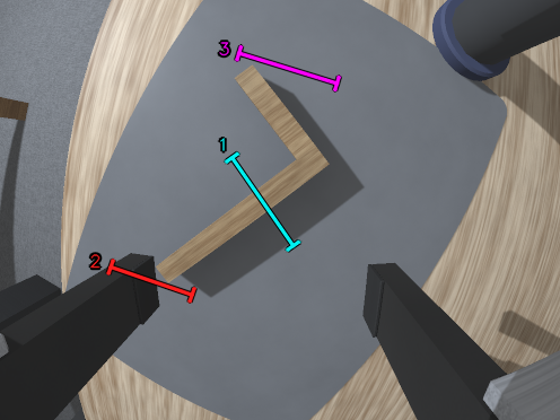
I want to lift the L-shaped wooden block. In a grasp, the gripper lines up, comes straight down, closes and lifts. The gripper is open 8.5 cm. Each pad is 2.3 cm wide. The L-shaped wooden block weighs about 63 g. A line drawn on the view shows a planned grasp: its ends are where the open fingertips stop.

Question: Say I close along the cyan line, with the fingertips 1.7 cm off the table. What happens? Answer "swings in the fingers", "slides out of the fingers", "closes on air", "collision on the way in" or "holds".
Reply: holds
